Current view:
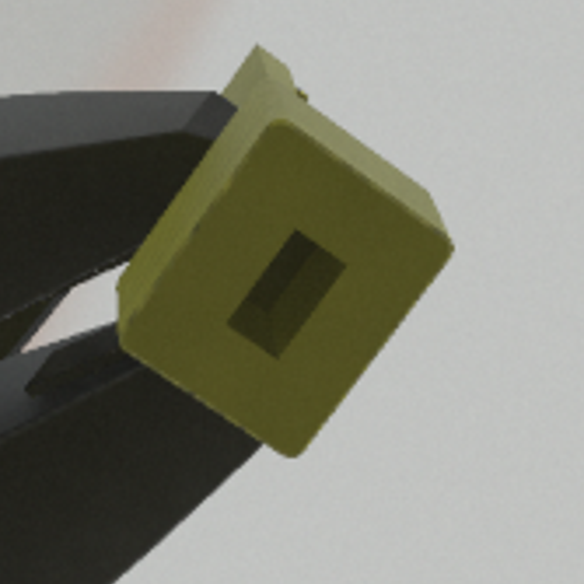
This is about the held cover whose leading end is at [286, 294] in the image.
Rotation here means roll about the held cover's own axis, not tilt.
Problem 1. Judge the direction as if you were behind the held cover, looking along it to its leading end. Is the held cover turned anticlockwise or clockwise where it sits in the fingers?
clockwise
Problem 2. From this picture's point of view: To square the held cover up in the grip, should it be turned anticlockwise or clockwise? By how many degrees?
clockwise, 17 deg
